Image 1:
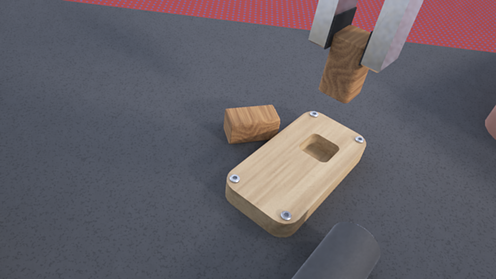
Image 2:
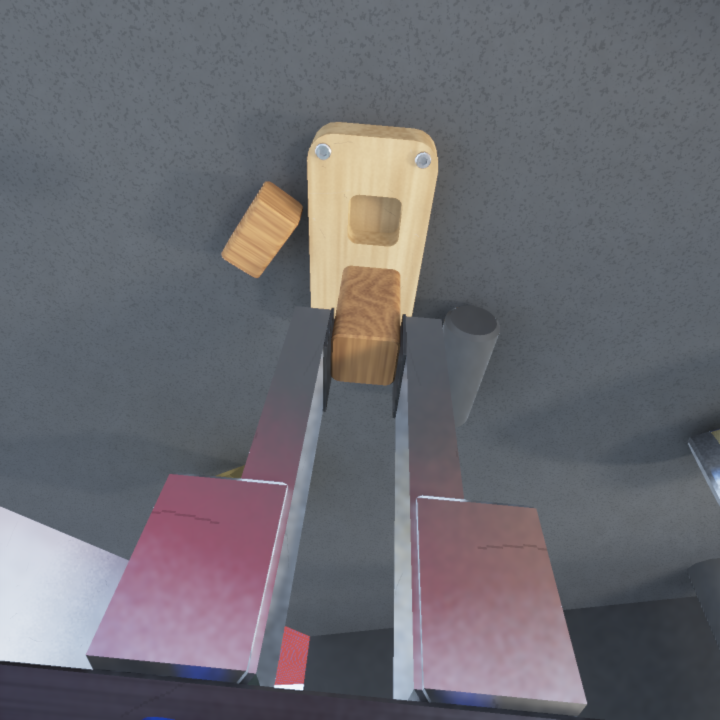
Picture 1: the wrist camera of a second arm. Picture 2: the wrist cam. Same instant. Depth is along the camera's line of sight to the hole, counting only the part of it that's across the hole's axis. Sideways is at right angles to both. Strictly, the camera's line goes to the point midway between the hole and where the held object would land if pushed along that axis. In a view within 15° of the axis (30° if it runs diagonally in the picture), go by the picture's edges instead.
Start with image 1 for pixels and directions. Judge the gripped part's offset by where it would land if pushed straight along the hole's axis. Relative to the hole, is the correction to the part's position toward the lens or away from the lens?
Away from the lens

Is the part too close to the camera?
Yes.

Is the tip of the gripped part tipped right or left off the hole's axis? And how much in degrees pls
0 degrees

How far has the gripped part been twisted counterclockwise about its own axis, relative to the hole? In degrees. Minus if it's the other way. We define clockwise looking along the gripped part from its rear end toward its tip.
0
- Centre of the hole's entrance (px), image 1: (319, 147)
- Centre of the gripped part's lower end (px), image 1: (339, 90)
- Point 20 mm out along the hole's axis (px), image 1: (328, 121)
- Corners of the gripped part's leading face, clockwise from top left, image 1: (317, 90), (333, 78), (360, 91), (345, 104)
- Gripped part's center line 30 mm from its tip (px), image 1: (357, 36)
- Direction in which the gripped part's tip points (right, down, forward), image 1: [-0.11, 0.73, 0.67]
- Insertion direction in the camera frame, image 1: [-0.11, 0.73, 0.67]
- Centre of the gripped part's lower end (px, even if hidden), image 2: (370, 290)
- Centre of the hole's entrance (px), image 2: (374, 221)
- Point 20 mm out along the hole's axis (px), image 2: (371, 250)
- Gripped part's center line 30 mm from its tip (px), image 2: (364, 360)
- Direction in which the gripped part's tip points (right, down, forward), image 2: [0.07, -0.70, 0.71]
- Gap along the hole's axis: 41.2 mm
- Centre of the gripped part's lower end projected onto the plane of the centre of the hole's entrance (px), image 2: (376, 223)
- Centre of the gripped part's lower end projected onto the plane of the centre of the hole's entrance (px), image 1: (319, 148)
